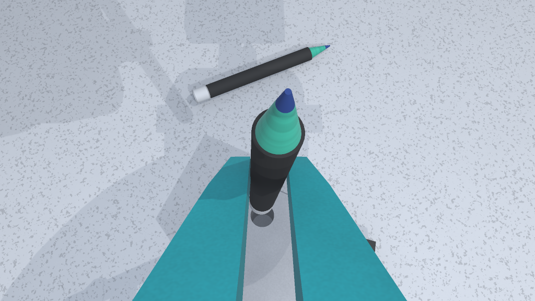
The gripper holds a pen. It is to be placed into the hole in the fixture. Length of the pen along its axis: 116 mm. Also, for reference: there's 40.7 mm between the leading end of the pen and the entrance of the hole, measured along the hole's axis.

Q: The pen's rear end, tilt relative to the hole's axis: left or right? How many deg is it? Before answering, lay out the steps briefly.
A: Leading end at (261, 202)
50 mm back along its center line: (266, 180)
If it were straight, that would be at (258, 164)
The difference has a component of 7.9 px right
At about 3.13 px/mm, that's 7.9 / 3.13 = 2.5 mm
Its rear end leans asin(2.5 / 50) = 3° that way, so its leading end points left
So: right, 3°

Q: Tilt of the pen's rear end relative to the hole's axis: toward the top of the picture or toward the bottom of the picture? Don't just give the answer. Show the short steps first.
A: Leading end at (261, 202)
50 mm back along its center line: (266, 180)
If it were straight, that would be at (258, 164)
The difference has a component of 15.8 px toward the bottom of the picture
At about 2.97 px/mm, that's 15.8 / 2.97 = 5.3 mm
Its rear end leans asin(5.3 / 50) = 6° that way, so its leading end points toward the top of the picture
So: down

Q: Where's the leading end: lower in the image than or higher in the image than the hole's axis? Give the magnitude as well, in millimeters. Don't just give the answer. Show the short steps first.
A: Leading end at (261, 202), hole at (262, 215)
Gap along the axis ≈ 40.7 mm
Pushed straight in, it lands at (262, 221)
Its miss has a component of 6.0 px toward the bottom of the picture
Scale that way ≈ 1.81 px/mm
Offset = 6.0 / 1.81 = 3.3 mm
So: lower, 3.3 mm
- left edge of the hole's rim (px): (250, 215)
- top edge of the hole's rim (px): (262, 203)
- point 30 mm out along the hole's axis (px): (261, 201)
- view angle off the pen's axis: 8°
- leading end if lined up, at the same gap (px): (261, 195)
